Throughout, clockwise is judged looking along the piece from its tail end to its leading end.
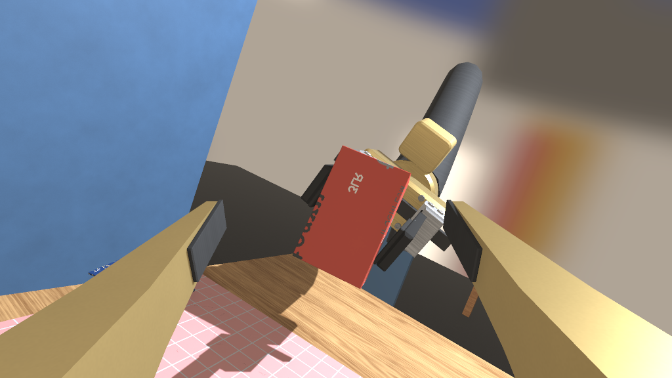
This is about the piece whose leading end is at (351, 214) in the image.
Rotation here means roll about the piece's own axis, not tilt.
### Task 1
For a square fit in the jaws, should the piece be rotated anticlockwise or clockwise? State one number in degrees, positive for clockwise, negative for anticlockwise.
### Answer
-16
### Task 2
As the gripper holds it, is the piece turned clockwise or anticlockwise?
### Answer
Clockwise
